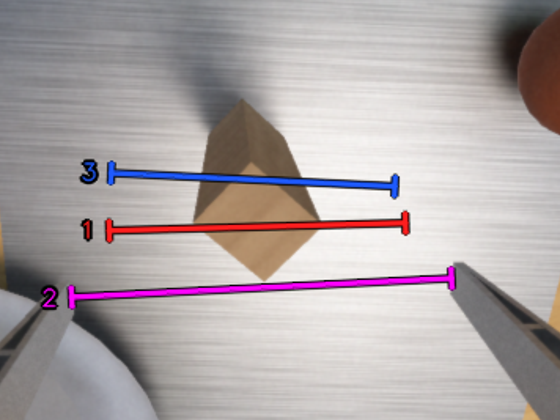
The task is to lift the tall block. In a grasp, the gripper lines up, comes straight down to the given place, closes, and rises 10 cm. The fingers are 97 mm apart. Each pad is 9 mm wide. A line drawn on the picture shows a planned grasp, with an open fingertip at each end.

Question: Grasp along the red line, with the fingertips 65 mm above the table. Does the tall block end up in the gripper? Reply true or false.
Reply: false
